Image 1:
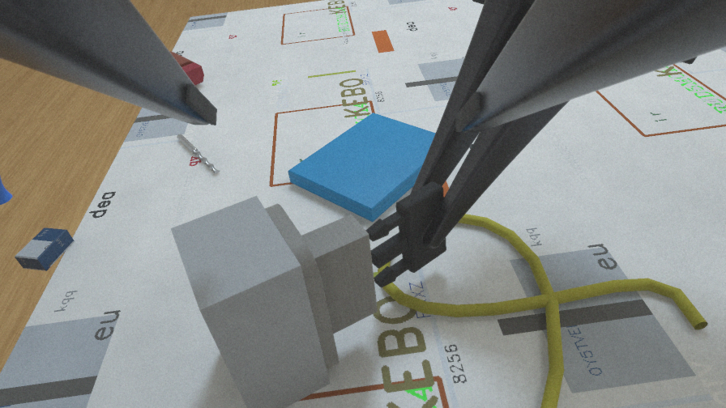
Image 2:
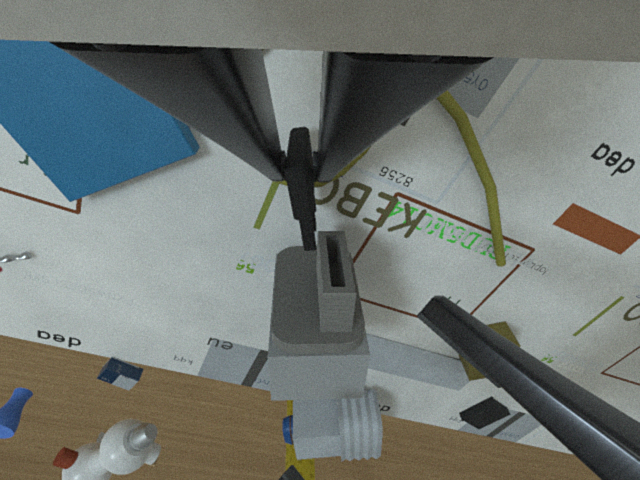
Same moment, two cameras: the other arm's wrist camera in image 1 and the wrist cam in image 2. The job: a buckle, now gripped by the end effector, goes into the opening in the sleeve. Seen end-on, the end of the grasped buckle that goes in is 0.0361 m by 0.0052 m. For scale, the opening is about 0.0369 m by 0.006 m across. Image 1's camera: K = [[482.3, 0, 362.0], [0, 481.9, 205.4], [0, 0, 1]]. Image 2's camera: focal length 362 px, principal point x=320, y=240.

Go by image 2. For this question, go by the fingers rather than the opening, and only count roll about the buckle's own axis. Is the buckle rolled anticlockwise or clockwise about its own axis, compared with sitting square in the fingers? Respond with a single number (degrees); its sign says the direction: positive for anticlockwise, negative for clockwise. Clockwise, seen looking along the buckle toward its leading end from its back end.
0
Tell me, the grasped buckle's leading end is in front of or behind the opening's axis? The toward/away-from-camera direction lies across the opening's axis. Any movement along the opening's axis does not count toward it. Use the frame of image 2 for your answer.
Behind
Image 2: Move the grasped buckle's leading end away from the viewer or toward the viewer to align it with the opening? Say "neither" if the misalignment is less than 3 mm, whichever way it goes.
Toward
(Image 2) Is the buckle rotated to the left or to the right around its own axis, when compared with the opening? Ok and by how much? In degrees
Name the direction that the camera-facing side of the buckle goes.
2° left
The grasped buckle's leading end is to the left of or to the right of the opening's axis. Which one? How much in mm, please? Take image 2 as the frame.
11 mm left
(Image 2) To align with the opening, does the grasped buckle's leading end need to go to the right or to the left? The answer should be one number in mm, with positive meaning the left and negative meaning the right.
-11
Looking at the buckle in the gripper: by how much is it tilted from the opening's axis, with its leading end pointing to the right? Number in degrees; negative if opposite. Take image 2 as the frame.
8
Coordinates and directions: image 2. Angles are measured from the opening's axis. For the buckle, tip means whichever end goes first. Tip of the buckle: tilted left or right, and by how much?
Right by 8°
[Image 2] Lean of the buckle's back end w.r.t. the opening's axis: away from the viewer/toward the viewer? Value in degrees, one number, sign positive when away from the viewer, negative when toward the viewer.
-3
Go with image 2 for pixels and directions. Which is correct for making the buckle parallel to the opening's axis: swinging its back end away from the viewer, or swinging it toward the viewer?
Away
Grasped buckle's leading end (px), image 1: x=373, y=260
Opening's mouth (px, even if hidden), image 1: x=365, y=265
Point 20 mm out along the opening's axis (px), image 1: x=408, y=245
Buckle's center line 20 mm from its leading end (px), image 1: x=408, y=237
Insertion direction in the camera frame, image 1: [-0.87, 0.37, -0.32]
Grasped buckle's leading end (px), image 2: x=310, y=228
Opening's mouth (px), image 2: x=334, y=258
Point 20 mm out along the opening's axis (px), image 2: x=337, y=220
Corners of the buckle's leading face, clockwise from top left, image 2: x=306, y=209, x=316, y=208, x=316, y=250, x=304, y=251
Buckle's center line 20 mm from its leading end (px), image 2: x=304, y=189
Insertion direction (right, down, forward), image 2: [-0.03, 0.81, 0.58]
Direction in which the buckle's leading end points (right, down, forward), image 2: [0.11, 0.79, 0.61]
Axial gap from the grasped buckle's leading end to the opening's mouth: 9 mm
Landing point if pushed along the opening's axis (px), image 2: x=310, y=243
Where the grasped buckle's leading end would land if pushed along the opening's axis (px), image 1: x=356, y=268
